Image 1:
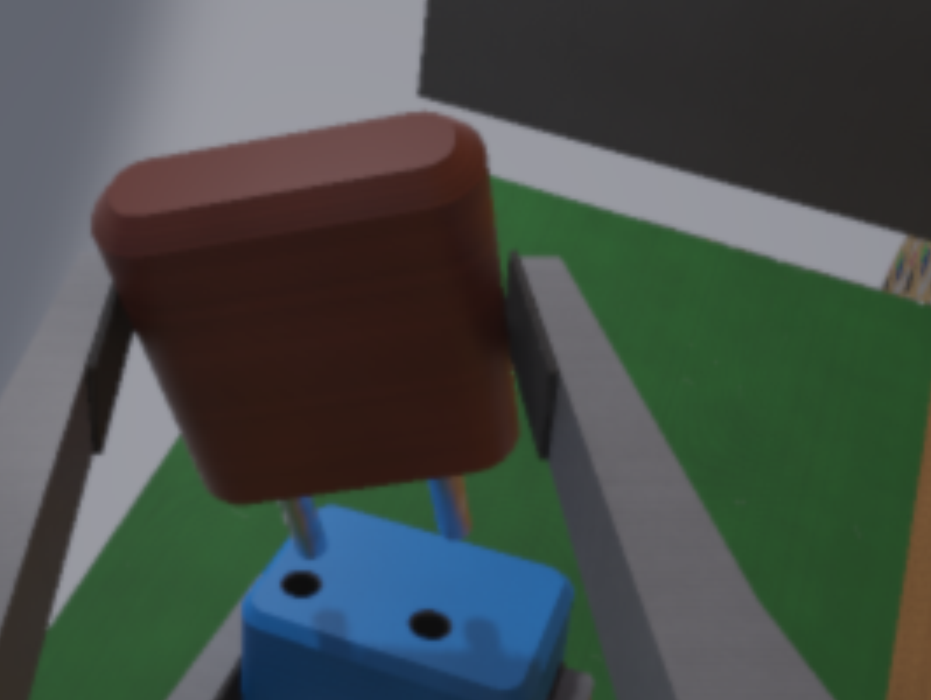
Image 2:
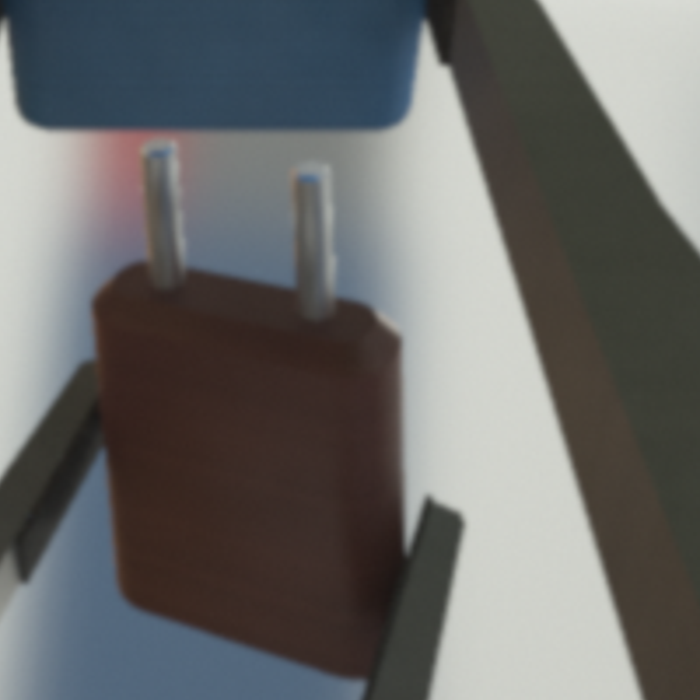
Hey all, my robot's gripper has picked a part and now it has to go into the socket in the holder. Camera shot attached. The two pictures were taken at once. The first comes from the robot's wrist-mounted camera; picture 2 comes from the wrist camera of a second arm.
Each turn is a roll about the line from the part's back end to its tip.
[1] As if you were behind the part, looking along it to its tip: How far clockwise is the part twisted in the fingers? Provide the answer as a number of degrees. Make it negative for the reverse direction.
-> -1.9

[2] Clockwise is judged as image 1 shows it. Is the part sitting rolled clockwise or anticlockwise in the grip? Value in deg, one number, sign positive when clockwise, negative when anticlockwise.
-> -1.9

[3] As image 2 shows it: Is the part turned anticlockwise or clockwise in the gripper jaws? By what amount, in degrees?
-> 1.9° clockwise
